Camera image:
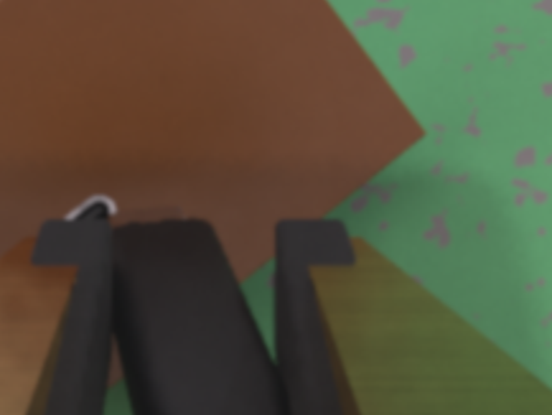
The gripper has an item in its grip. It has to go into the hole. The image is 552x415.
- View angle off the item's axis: 31°
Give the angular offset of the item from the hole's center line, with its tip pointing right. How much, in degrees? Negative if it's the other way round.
-4
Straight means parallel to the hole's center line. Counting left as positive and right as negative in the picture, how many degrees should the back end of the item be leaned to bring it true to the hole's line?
4°
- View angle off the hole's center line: 19°
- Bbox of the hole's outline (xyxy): [46, 200, 110, 255]
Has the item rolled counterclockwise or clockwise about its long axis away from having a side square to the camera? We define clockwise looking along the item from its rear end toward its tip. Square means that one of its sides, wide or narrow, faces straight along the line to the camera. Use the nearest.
Clockwise
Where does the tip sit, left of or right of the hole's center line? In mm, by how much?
7.5 mm right
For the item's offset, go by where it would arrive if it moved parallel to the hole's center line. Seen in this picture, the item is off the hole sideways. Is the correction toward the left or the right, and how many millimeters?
Toward the left, 7.5 mm
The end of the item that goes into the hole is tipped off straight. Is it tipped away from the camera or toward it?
toward
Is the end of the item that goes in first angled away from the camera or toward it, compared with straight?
toward
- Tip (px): (145, 217)
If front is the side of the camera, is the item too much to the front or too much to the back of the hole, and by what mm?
Too much to the front, 3.1 mm.
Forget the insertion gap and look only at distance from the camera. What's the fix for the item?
Move it away from the camera.
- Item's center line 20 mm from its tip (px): (184, 332)
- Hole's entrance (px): (78, 227)
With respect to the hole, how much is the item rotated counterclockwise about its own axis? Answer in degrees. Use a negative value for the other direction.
-37
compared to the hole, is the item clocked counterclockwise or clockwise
clockwise
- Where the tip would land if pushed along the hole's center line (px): (140, 192)
